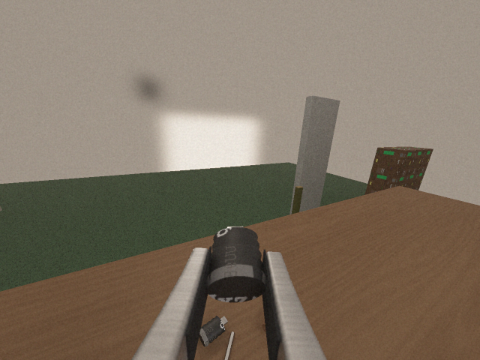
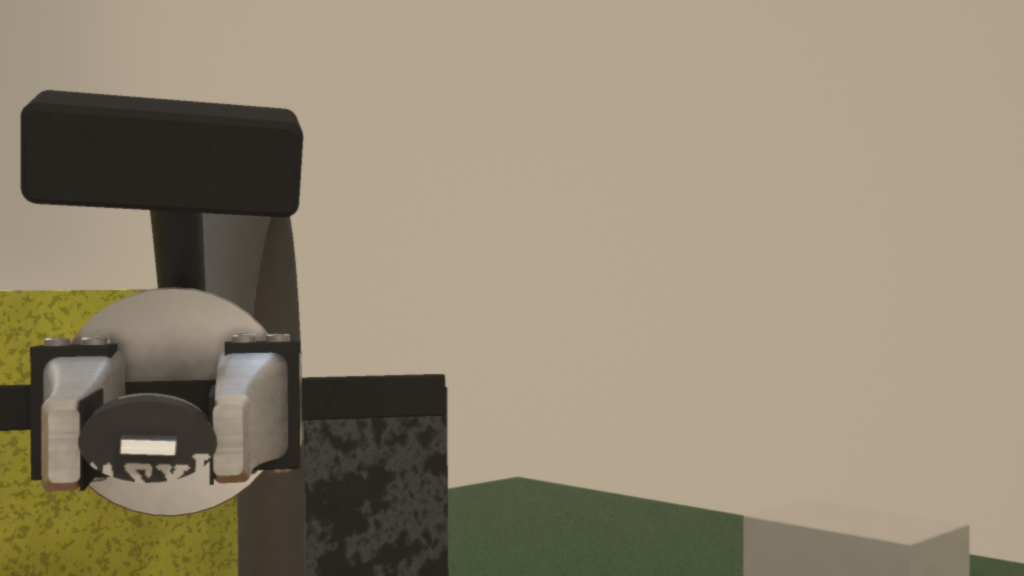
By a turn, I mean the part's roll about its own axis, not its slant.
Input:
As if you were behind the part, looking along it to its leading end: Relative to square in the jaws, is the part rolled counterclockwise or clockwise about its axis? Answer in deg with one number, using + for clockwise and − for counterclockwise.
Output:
-5

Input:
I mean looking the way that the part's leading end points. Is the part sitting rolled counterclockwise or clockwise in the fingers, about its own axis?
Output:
counterclockwise

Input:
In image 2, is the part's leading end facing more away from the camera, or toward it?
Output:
toward

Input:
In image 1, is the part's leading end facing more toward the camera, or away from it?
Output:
away

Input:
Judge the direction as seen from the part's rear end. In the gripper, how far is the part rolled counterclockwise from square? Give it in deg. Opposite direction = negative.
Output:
5
